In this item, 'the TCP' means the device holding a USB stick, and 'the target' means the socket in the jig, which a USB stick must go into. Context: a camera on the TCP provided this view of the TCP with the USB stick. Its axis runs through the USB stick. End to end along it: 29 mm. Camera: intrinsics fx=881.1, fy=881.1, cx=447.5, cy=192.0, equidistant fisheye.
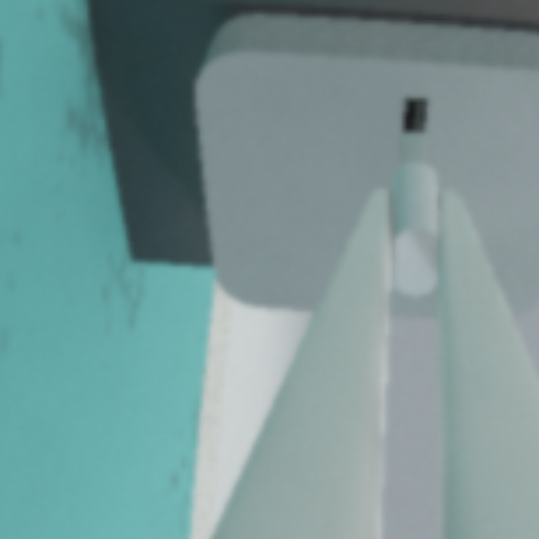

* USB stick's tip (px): (412, 157)
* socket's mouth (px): (414, 122)
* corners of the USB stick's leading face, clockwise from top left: (401, 132), (424, 132), (423, 181), (400, 181)
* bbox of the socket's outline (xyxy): [400, 96, 428, 146]
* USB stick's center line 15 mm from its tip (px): (414, 208)
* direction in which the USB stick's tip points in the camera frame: [-0.05, -0.65, 0.76]
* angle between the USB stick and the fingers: 2°
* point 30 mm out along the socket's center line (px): (411, 219)
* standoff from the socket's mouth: 14.2 mm
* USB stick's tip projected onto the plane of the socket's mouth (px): (413, 114)
